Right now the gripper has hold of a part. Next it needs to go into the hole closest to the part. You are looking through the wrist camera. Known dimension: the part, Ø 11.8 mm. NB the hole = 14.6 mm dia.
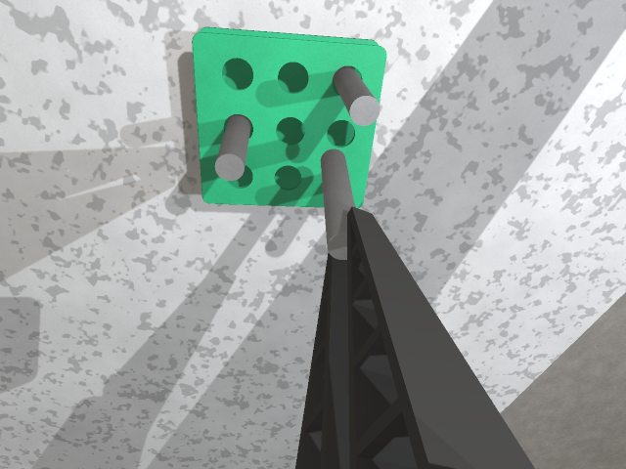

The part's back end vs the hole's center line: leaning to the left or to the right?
Left
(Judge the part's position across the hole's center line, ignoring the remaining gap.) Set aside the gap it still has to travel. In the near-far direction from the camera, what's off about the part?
It's too far from the camera.
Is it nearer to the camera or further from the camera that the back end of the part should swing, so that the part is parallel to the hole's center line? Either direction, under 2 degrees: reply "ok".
ok
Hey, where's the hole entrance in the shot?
(341, 134)
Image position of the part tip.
(333, 160)
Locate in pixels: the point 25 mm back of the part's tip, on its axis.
(336, 186)
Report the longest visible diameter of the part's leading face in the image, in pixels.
25
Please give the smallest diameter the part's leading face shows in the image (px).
23
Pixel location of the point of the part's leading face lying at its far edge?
(336, 171)
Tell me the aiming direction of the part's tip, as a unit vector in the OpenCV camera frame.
[-0.02, -0.57, 0.82]
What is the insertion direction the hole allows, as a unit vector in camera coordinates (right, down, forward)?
[-0.07, -0.54, 0.84]
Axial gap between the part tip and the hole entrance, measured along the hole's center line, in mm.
26.3 mm
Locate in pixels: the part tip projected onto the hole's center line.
(348, 153)
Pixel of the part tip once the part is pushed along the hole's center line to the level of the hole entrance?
(327, 140)
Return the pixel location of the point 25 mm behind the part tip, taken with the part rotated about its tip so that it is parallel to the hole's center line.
(340, 184)
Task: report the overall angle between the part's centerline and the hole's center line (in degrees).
3.9
